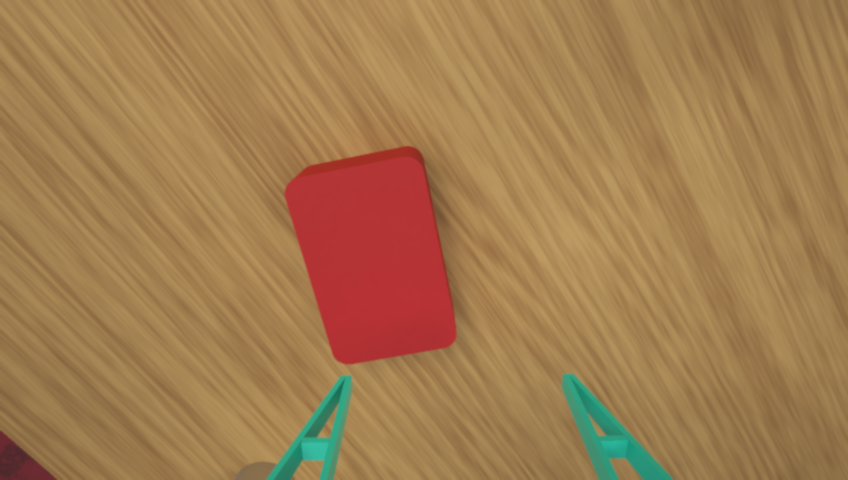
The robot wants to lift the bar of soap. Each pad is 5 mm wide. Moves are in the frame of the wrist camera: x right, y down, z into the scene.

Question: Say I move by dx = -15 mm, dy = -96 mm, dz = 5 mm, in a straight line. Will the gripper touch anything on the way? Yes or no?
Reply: No
